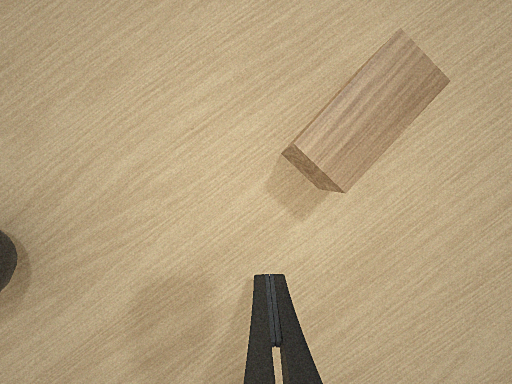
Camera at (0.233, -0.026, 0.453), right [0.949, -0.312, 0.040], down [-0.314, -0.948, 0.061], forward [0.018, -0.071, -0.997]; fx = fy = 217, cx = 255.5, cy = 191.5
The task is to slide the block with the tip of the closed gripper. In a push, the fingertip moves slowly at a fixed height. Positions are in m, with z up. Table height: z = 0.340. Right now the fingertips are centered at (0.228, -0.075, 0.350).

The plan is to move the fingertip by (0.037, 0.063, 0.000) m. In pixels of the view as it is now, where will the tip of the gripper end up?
(301, 129)

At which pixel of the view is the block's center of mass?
(352, 122)

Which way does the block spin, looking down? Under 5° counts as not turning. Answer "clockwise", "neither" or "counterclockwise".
clockwise
